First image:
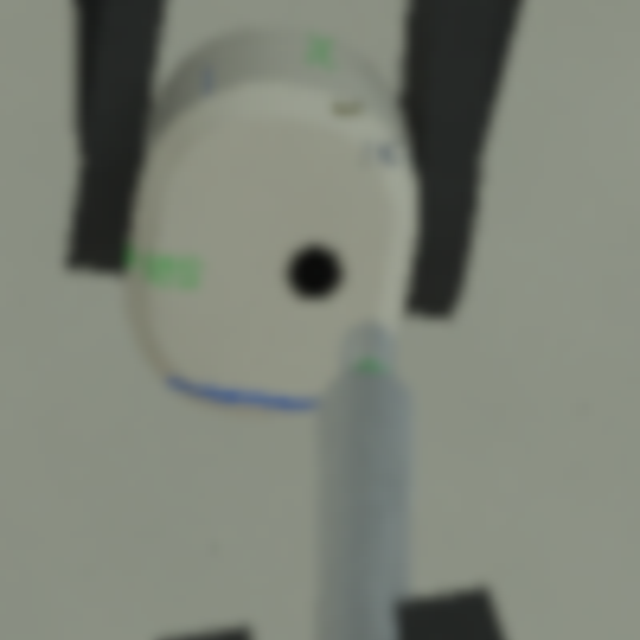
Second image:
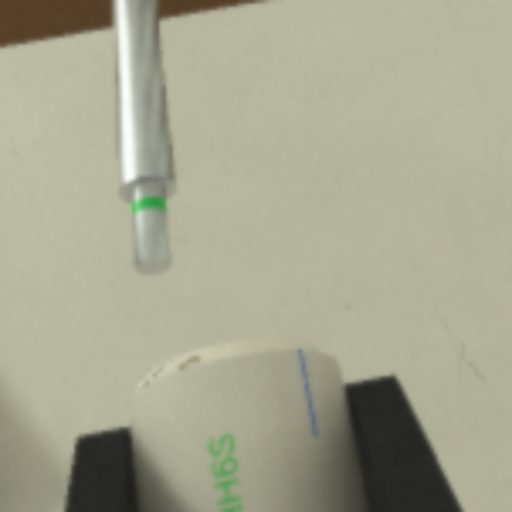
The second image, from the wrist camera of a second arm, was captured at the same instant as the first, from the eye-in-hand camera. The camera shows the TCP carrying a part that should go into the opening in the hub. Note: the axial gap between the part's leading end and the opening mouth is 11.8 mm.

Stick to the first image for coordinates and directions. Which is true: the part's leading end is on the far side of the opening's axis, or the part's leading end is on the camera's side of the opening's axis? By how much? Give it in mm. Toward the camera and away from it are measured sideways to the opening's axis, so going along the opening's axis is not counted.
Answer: 1 mm to the far side
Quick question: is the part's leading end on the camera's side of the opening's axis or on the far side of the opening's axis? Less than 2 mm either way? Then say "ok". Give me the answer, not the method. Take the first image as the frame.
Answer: ok
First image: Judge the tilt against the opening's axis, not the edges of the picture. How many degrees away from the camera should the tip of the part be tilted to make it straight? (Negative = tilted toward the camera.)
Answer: 4°
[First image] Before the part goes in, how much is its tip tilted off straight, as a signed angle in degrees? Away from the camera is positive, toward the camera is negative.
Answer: -4°
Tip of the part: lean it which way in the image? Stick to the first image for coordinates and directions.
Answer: Left
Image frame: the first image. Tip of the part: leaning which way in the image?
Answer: Right
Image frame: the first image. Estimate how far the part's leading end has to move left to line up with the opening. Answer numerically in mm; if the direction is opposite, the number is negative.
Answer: 3
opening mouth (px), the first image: [314, 273]
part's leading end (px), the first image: [368, 346]
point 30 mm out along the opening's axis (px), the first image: [327, 473]
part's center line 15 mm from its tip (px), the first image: [366, 472]
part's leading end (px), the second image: [153, 267]
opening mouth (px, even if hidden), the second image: [201, 385]
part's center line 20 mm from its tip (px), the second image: [141, 95]
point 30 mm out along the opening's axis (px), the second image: [163, 98]
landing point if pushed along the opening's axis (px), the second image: [167, 391]
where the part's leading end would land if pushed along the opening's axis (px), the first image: [360, 276]
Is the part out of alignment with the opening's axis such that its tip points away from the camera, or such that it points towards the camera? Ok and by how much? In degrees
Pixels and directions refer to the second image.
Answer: 5° towards
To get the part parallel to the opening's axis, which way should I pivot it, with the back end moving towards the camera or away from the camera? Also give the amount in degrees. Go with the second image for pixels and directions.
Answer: 5° towards
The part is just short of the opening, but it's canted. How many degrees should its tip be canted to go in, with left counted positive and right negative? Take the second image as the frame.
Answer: -3°
